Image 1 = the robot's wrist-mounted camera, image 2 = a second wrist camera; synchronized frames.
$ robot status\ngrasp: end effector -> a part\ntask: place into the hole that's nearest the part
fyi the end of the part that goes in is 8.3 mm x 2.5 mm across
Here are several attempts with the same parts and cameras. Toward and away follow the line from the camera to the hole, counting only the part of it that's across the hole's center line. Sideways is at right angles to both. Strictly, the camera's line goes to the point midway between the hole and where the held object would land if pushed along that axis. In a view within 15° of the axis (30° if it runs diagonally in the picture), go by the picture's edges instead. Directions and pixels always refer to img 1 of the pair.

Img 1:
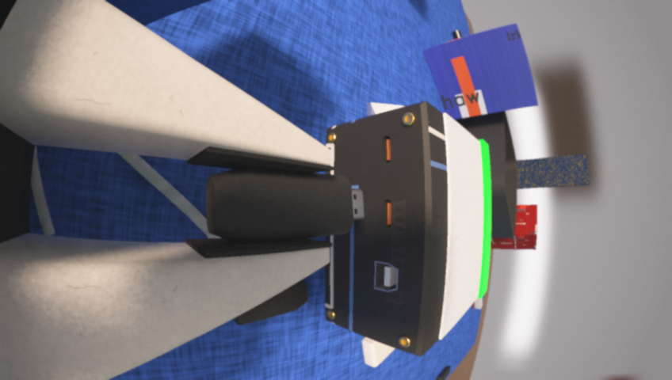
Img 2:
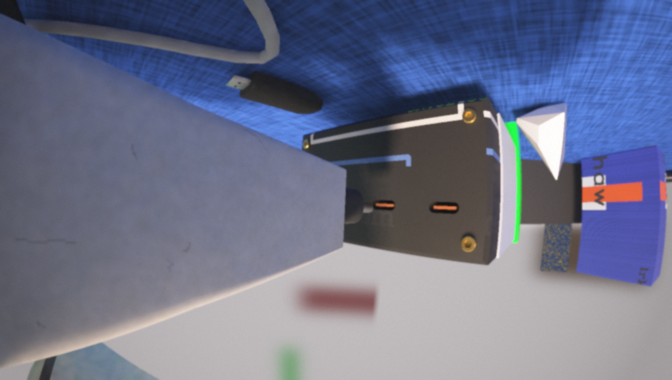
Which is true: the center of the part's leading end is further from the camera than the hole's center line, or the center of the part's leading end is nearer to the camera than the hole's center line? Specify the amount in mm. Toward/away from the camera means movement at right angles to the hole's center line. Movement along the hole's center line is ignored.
nearer, 1.1 mm

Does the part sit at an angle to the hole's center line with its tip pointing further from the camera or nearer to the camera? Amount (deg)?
nearer, 1 degree

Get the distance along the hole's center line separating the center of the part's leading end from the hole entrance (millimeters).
14.1 mm

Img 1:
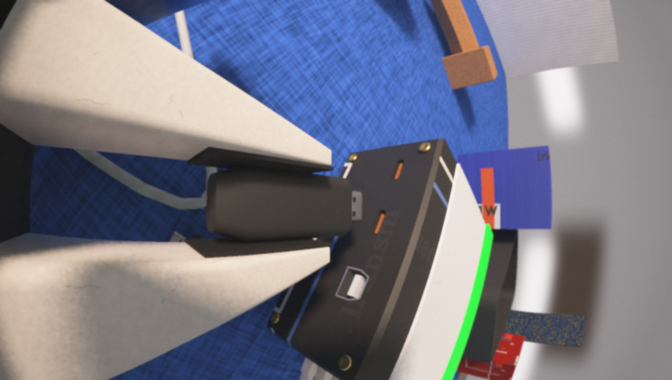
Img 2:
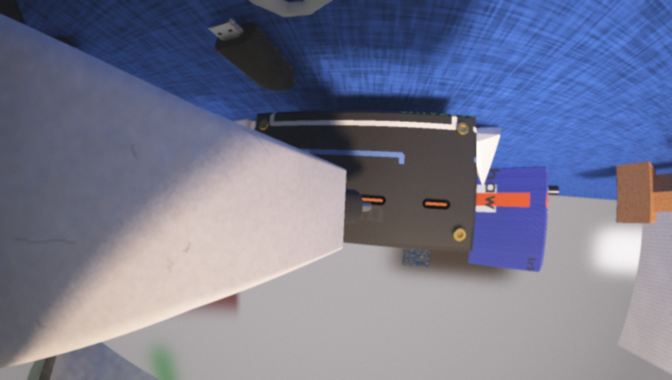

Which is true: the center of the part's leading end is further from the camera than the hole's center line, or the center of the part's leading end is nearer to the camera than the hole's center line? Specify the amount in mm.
nearer, 2.8 mm

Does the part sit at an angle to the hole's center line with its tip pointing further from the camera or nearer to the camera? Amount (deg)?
further, 19 degrees

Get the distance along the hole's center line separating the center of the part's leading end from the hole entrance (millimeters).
12.1 mm

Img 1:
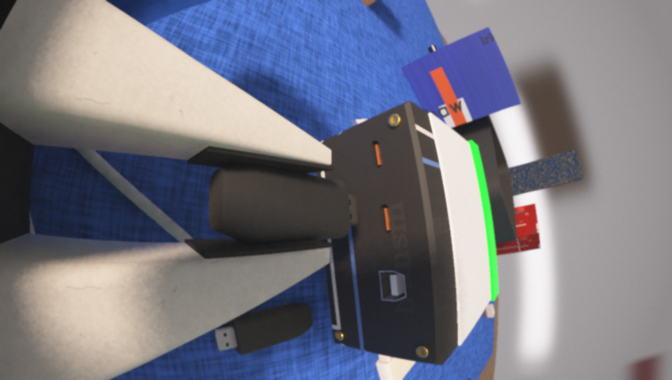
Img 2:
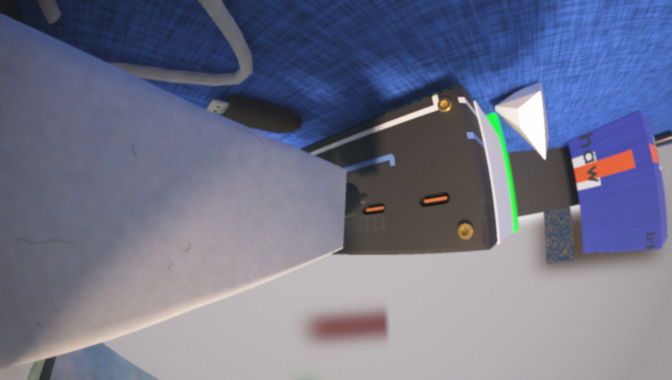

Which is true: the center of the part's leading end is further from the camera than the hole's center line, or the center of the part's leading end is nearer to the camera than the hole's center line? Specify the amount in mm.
further, 2.7 mm

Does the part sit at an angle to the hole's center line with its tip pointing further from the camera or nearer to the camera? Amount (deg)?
further, 6 degrees

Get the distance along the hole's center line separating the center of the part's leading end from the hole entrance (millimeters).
11.2 mm
